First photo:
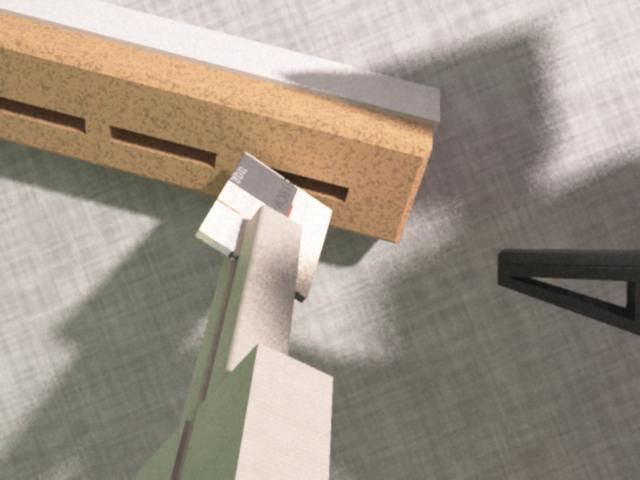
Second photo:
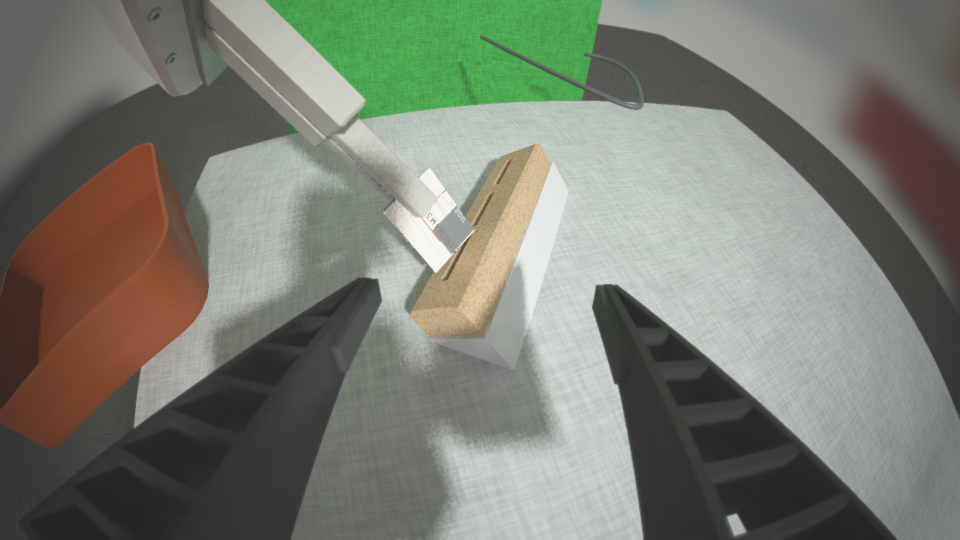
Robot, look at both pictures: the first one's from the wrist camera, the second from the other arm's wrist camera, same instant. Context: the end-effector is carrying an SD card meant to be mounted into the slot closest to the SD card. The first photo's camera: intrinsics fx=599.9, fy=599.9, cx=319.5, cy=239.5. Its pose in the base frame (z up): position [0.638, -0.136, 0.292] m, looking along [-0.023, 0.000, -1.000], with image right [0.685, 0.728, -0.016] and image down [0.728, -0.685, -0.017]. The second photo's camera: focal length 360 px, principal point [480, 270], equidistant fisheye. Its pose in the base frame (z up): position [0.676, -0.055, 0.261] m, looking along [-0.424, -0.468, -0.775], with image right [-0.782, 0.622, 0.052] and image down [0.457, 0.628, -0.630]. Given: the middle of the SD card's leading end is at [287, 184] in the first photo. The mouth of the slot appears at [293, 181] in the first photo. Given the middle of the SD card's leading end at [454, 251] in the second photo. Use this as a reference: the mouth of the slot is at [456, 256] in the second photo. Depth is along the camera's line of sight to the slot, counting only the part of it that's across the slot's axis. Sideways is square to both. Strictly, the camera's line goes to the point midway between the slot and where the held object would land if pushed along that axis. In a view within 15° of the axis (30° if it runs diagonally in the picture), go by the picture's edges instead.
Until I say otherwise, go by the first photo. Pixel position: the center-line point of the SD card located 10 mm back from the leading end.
[277, 206]

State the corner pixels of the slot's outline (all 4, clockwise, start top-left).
[240, 159], [349, 188], [345, 202], [238, 174]

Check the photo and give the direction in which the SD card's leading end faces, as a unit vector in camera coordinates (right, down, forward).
[0.16, -0.56, 0.81]

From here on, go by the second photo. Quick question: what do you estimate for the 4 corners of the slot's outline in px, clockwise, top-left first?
[464, 235], [471, 233], [447, 279], [439, 281]

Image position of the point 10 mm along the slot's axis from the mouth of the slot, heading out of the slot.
[442, 238]

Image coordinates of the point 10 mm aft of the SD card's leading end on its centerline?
[440, 232]

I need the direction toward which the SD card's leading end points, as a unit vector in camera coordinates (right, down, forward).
[0.52, 0.68, 0.52]

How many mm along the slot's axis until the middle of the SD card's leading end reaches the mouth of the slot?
2.2 mm

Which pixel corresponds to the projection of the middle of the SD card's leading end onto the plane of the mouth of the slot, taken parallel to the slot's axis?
[457, 254]

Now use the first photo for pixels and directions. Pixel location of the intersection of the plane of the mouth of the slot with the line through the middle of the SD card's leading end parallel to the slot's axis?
[289, 179]

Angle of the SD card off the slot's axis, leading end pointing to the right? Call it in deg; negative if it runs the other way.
0

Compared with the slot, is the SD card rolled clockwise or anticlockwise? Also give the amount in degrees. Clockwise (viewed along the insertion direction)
23 degrees clockwise

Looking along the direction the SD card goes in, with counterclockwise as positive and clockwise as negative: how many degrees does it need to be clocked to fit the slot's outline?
23°

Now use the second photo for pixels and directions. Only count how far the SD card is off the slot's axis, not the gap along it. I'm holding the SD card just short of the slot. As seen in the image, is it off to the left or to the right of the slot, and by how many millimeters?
To the right, 0.7 mm
